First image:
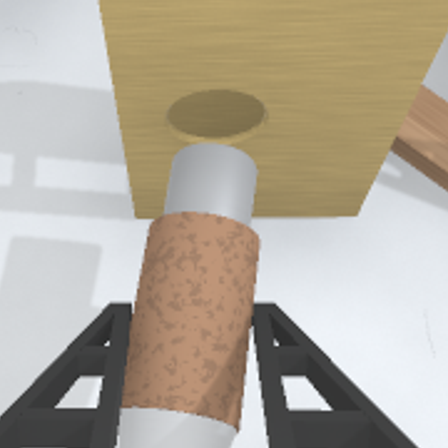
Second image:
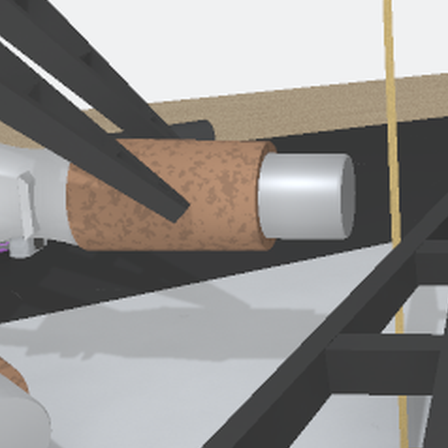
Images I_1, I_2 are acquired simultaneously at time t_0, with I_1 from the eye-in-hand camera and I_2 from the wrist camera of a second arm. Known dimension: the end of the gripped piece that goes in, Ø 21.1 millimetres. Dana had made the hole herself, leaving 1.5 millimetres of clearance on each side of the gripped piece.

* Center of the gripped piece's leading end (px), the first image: [215, 164]
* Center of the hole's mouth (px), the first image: [215, 119]
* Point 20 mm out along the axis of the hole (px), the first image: [217, 192]
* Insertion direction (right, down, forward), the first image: [0.02, -0.95, 0.31]
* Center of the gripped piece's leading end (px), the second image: [348, 196]
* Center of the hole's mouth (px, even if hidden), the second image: [390, 180]
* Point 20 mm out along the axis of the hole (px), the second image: [308, 183]
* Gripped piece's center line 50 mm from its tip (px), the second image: [148, 194]
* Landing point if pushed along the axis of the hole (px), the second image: [390, 194]
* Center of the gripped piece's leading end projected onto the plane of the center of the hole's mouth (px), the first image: [214, 127]
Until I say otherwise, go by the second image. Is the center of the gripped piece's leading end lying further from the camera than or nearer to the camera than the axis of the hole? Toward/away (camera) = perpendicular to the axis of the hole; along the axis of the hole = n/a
Further
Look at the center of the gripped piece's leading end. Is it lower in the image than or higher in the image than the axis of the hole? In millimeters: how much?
Lower, 3 mm
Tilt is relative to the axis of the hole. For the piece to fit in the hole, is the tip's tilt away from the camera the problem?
No
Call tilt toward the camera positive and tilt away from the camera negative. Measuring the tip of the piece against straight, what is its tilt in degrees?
+8.0°
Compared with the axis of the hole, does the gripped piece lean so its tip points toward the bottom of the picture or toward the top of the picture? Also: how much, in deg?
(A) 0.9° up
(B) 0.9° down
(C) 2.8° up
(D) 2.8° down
D
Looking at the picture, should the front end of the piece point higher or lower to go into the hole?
higher
